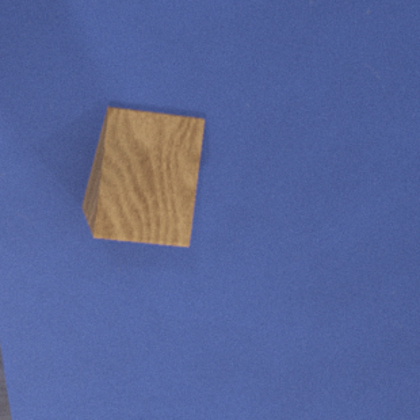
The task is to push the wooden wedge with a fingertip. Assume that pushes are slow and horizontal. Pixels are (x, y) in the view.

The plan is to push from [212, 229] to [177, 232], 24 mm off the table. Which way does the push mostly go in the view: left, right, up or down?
left

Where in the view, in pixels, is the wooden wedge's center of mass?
[140, 187]

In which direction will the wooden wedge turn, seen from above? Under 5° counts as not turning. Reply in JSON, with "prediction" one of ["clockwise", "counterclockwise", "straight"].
{"prediction": "clockwise"}
